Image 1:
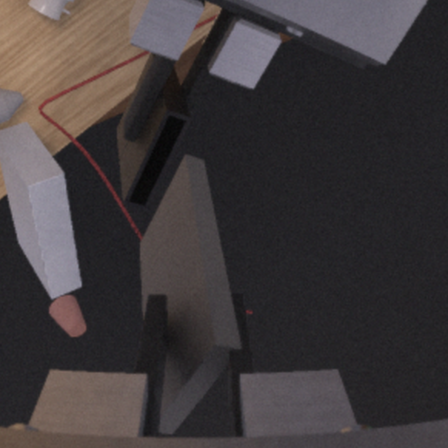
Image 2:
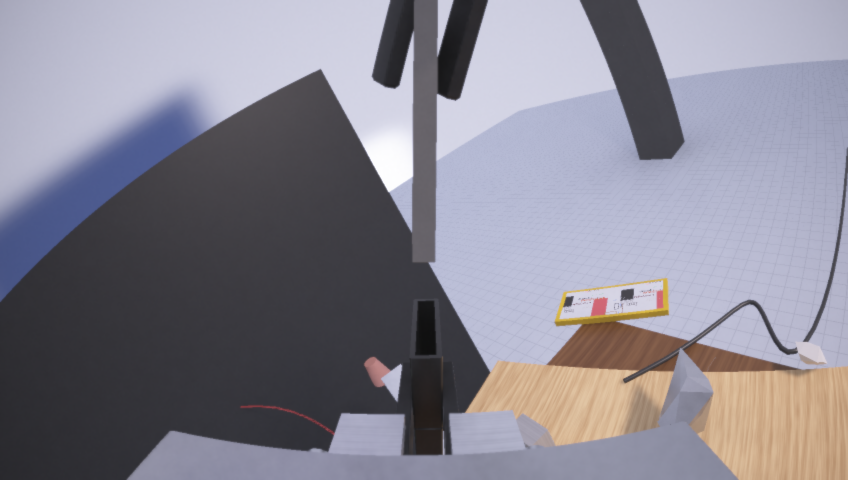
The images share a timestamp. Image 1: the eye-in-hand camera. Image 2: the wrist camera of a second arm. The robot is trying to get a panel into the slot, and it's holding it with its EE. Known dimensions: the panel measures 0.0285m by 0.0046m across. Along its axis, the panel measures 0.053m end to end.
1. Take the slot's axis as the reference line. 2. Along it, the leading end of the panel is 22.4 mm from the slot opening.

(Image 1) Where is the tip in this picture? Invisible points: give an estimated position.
(170,203)
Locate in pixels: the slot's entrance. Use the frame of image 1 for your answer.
(156,162)
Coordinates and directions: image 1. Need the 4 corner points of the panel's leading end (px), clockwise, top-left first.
(185,153), (203,159), (156,247), (139,243)
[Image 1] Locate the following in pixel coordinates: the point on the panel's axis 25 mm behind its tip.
(178,278)
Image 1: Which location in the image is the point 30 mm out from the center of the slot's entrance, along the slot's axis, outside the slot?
(169,230)
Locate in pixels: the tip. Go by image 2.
(423,245)
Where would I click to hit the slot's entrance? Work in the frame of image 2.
(426,324)
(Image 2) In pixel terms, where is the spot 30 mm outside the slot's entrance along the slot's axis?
(422,211)
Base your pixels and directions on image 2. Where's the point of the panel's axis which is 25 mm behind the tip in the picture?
(423,137)
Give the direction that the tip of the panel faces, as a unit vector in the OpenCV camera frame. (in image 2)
[-0.01, 0.97, 0.25]
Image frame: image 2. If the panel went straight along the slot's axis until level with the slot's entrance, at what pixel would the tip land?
(425,329)
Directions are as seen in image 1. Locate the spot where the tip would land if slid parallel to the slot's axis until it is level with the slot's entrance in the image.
(160,155)
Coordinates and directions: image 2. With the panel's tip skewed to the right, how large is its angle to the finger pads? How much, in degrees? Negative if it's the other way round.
6
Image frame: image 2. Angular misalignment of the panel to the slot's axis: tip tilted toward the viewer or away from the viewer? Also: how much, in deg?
4° toward
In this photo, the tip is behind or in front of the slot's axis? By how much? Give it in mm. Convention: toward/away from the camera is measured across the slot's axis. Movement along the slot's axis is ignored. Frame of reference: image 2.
2.4 mm in front
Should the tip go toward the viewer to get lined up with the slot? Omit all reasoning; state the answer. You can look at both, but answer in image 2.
no
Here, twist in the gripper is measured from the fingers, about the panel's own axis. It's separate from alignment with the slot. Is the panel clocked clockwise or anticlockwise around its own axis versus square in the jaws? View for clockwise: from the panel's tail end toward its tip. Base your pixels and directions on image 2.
clockwise
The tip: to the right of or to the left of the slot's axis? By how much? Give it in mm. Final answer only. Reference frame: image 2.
0.1 mm left
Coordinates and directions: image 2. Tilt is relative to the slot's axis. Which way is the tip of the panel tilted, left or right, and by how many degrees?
Left, 2 degrees
